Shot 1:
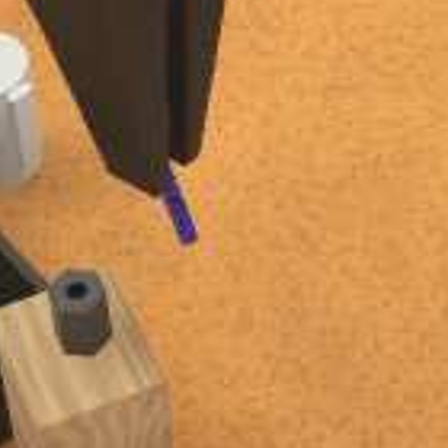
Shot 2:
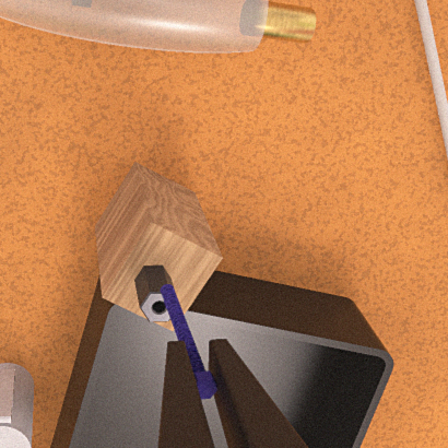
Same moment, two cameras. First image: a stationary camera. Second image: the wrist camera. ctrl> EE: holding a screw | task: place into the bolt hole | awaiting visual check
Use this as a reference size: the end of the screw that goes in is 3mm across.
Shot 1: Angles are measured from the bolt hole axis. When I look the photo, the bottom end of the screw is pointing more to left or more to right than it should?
right
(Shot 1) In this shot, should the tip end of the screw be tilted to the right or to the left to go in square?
It should be tilted to the left.
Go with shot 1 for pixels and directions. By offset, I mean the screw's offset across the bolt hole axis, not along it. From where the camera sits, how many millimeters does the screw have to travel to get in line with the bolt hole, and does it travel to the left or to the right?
19 mm, to the left
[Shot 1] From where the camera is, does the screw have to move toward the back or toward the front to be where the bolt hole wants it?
back
